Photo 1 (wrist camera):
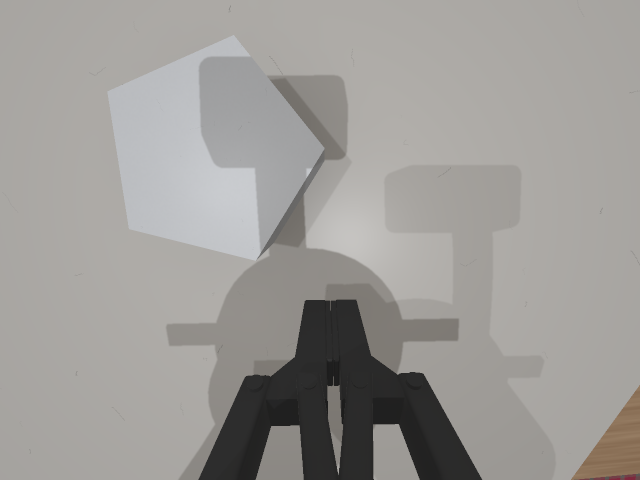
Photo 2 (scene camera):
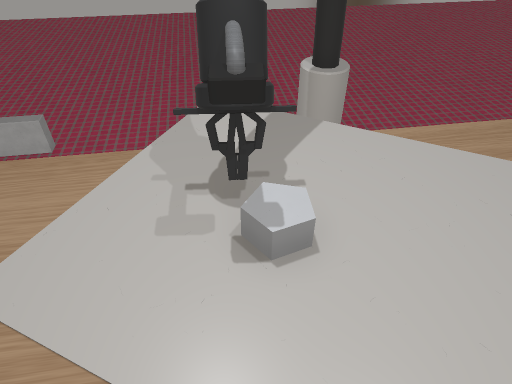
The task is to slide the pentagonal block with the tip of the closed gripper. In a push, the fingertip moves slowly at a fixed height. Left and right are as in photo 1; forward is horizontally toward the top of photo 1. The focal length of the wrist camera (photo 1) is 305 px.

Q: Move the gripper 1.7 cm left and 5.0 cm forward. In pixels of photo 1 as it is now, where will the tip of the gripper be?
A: (284, 183)

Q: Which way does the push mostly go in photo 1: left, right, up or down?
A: up

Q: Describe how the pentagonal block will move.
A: It slides, and turns counterclockwise by about 15° (seen from above).
